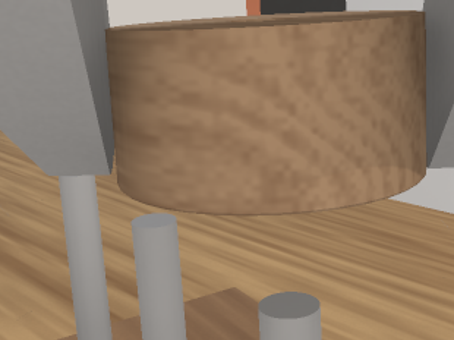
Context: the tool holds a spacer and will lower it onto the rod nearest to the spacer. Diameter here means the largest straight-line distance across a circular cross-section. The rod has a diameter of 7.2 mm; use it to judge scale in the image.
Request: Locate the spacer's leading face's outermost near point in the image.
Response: (271, 216)
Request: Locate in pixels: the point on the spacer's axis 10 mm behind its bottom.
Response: (266, 88)
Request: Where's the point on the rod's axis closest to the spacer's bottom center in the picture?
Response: (283, 183)
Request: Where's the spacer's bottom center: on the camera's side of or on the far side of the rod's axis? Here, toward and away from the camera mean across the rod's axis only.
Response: far side
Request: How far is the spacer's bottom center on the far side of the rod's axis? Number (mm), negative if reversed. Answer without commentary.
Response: 5
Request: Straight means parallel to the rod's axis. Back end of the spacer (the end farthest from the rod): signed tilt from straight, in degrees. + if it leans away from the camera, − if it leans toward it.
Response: 2°
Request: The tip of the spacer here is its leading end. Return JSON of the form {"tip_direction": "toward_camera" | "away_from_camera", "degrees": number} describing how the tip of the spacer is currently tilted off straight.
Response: {"tip_direction": "toward_camera", "degrees": 2}
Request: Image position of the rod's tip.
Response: (289, 304)
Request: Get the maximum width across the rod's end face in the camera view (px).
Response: 62
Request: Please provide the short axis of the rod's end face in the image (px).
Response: 27
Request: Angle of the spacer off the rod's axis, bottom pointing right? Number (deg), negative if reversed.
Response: 0
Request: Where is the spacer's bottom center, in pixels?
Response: (270, 172)
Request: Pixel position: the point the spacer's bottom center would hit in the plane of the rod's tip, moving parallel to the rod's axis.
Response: (276, 287)
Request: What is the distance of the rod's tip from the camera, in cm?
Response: 9.1 cm
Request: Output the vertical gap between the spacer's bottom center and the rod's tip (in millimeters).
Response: 15
